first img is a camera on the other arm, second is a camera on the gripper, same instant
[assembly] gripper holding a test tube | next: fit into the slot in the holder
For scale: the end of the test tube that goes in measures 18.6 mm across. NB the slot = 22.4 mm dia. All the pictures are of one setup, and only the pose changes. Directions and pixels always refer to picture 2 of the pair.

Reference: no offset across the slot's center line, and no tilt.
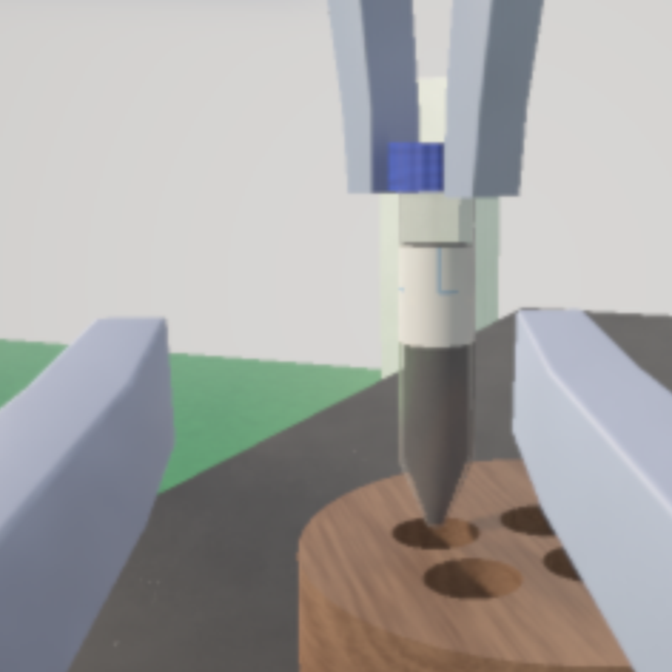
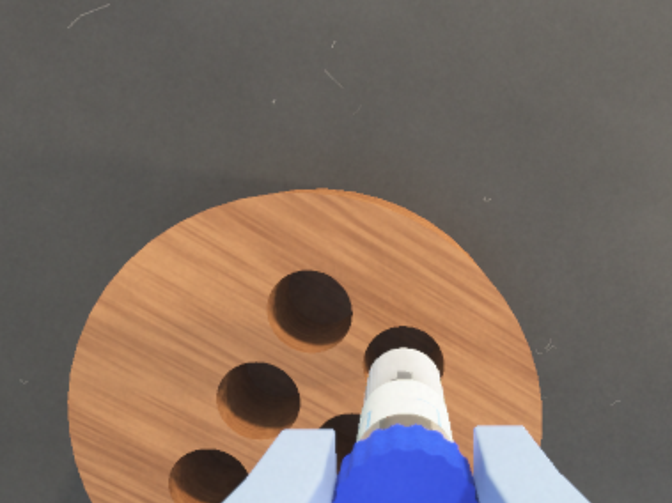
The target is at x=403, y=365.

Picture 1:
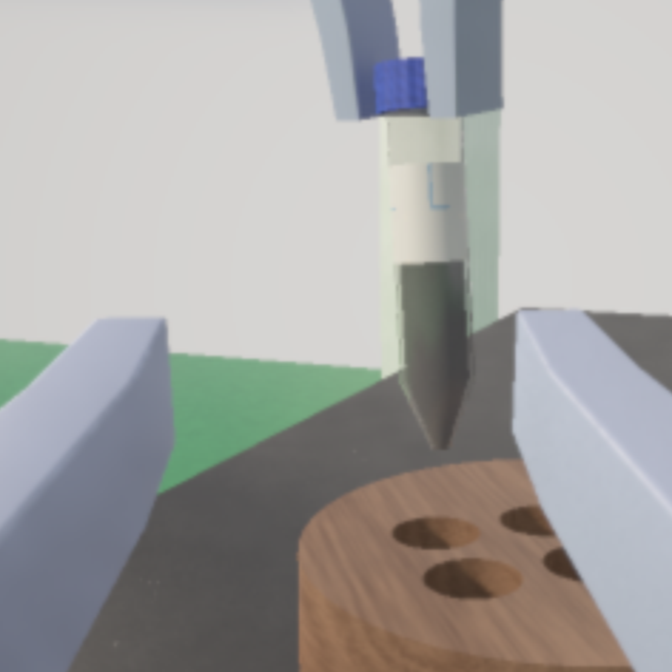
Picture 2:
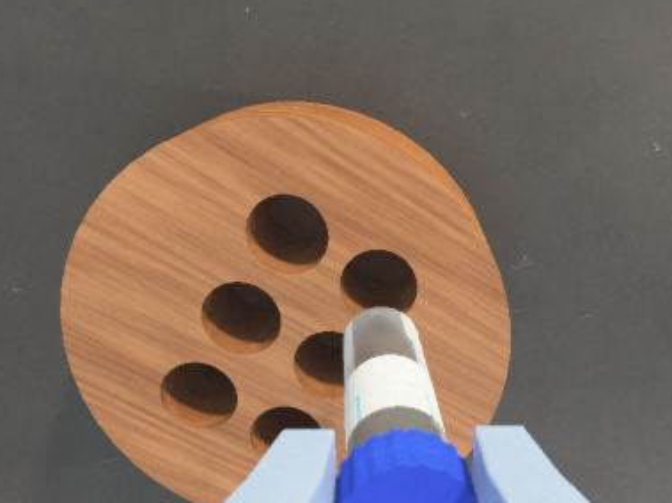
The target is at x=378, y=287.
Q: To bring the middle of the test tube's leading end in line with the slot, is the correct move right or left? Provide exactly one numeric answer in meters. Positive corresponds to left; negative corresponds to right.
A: 0.000
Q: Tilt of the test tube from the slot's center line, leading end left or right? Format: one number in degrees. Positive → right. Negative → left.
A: -4
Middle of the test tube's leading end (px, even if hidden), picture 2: x=377, y=319
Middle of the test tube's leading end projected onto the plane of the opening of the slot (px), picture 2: x=379, y=294

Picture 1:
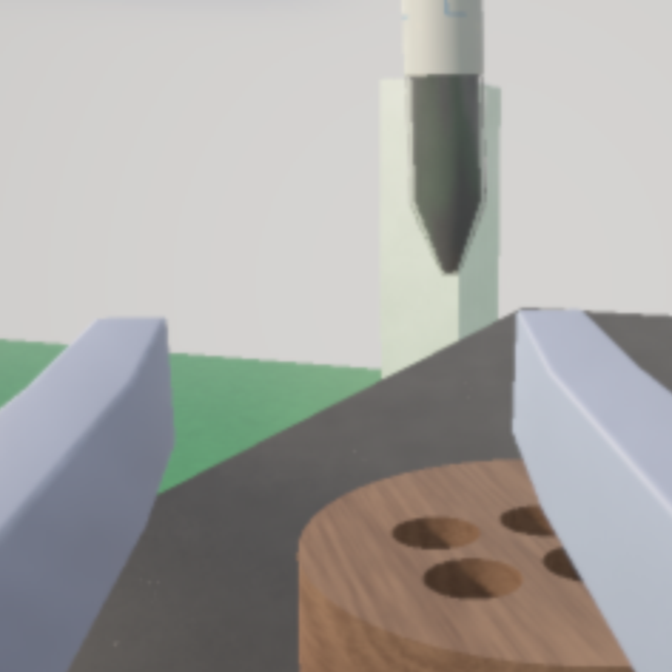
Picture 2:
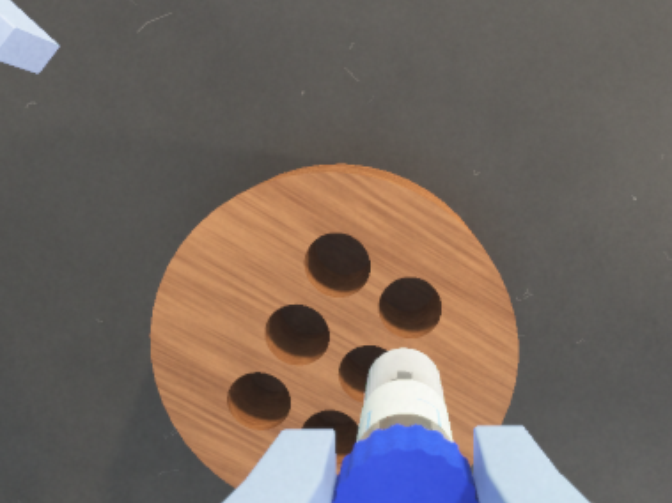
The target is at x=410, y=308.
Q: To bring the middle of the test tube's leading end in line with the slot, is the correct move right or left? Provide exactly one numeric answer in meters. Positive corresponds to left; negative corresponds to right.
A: -0.003
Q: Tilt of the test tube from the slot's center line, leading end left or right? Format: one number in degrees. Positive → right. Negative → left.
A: +1
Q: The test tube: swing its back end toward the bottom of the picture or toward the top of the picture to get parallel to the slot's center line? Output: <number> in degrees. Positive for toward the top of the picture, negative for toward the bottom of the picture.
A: -4
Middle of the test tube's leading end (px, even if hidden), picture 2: x=403, y=367
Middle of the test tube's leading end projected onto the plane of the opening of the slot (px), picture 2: x=400, y=311

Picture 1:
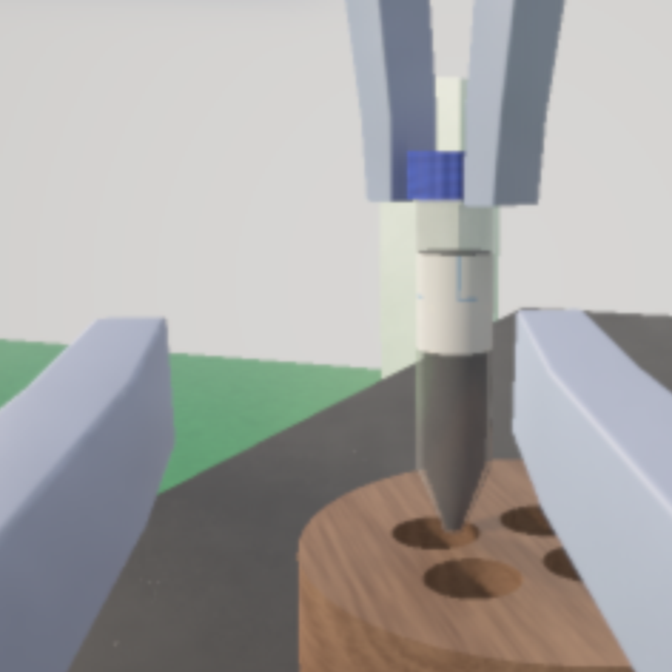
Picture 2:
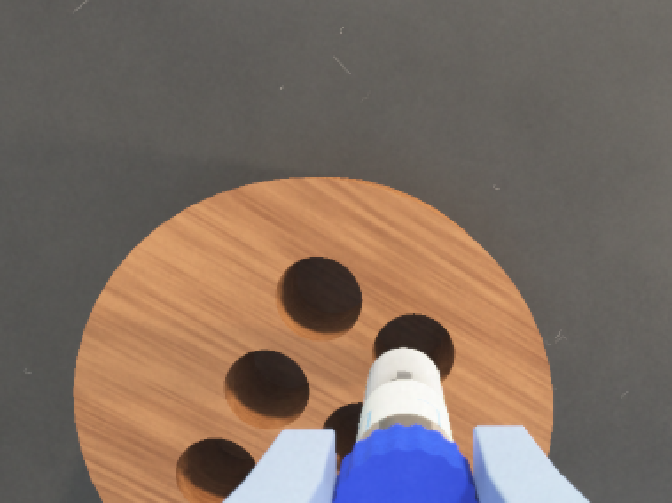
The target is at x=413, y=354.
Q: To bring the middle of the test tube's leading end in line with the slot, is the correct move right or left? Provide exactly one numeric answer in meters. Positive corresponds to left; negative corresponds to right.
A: -0.003
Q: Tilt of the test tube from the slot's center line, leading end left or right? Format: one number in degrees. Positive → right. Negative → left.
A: 0
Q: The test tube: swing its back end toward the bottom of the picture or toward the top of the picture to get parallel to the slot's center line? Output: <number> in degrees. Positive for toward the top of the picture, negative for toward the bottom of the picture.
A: 0
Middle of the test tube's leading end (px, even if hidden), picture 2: x=403, y=367
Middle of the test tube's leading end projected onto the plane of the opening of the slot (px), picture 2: x=403, y=367

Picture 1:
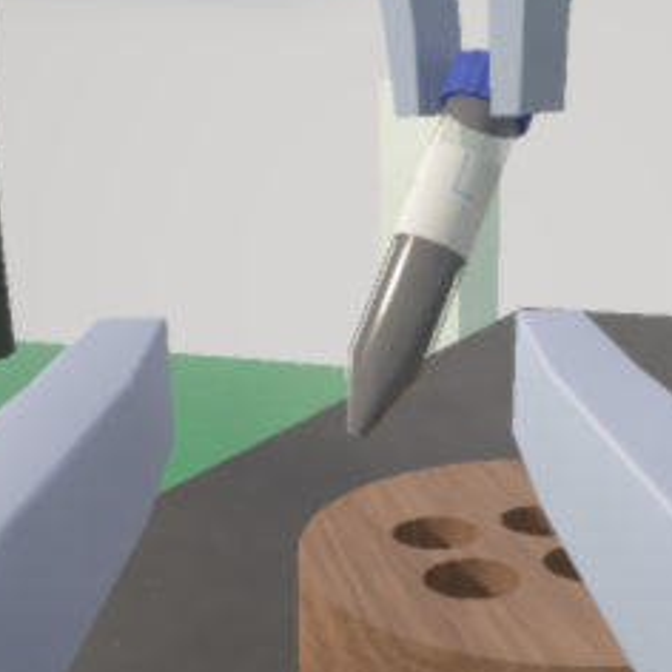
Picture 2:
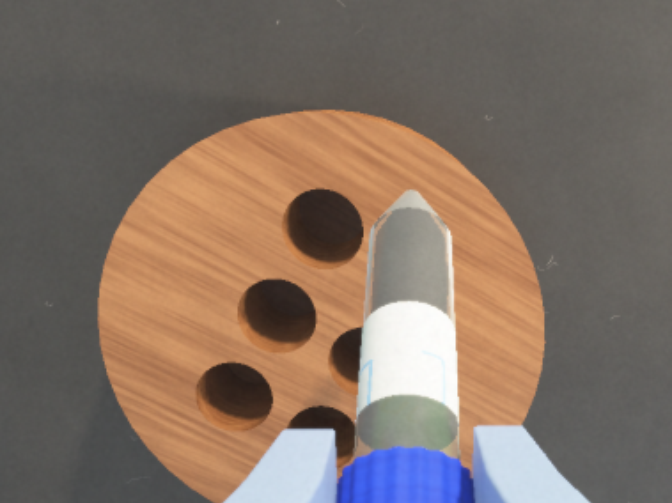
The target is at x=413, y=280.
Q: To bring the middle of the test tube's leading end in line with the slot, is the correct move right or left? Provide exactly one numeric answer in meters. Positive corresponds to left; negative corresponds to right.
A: 0.000
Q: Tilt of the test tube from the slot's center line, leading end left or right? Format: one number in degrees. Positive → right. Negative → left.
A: +3
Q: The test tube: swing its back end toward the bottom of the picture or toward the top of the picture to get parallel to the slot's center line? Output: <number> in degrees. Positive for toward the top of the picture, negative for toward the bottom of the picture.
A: +28
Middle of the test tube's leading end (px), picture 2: x=411, y=198
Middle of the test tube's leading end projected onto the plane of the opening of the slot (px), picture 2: x=409, y=184

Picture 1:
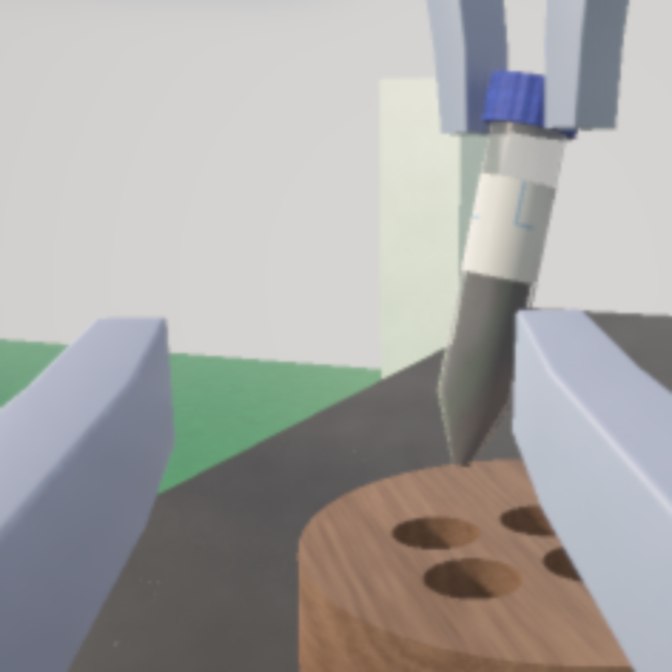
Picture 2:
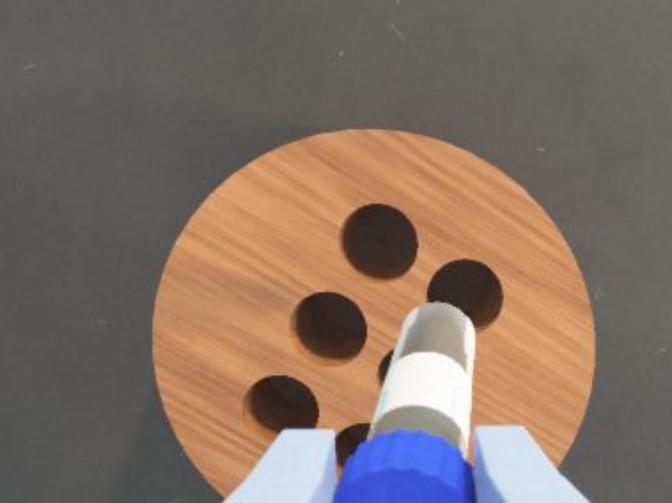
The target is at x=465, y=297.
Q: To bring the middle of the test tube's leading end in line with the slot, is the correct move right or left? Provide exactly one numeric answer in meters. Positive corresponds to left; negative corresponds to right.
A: -0.007
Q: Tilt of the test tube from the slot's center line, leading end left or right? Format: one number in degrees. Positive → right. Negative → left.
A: +5
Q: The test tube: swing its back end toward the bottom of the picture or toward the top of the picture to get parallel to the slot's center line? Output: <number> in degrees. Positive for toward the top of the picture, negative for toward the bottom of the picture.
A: +11
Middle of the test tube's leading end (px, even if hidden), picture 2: x=442, y=313
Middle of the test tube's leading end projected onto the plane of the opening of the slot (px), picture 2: x=440, y=302
